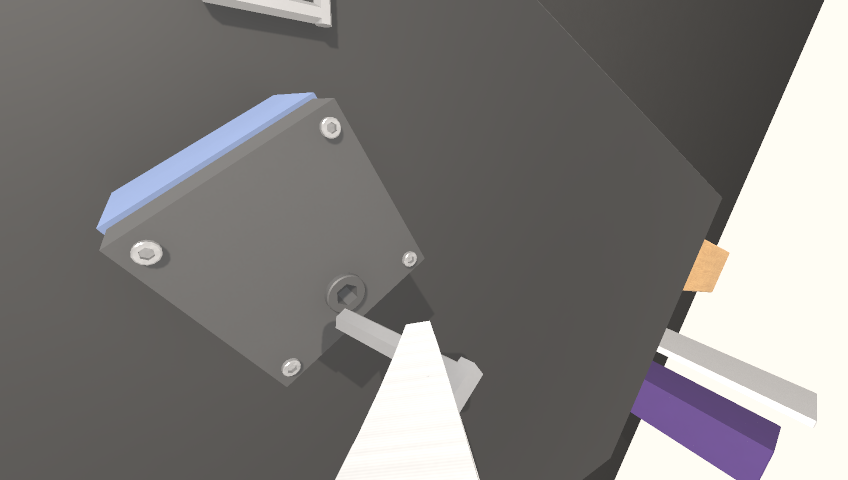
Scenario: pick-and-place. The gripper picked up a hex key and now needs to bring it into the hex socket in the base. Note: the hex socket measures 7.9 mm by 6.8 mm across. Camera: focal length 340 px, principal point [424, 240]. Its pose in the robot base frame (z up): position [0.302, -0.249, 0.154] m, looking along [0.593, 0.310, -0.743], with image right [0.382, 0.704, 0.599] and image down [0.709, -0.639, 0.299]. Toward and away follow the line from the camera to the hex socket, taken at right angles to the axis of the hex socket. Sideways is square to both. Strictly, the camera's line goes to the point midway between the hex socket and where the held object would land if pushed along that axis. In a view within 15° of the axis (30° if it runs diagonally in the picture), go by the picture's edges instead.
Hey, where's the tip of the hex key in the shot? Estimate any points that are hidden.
[343, 319]
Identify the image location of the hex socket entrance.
[347, 294]
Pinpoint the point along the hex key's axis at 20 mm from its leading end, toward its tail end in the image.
[392, 344]
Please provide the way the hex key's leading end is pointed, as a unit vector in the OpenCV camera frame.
[-0.78, -0.19, 0.60]
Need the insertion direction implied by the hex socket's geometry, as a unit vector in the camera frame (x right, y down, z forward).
[-0.60, -0.30, 0.74]
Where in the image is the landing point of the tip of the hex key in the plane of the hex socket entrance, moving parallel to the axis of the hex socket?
[331, 306]
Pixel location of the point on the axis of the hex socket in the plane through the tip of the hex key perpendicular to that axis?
[359, 306]
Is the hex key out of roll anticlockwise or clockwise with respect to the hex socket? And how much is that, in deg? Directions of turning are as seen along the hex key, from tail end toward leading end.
11° clockwise
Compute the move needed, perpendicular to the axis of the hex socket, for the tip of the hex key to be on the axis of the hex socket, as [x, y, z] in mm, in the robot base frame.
[0.7, 5.9, 0.0]
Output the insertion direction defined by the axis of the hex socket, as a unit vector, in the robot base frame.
[0.00, 0.00, -1.00]
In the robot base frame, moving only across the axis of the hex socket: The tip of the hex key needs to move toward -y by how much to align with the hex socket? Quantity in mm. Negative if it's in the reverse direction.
-5.9
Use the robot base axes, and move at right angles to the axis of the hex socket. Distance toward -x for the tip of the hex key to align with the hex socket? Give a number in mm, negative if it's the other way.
-0.7
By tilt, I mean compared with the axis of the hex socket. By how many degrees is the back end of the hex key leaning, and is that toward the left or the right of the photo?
14°, toward the right.
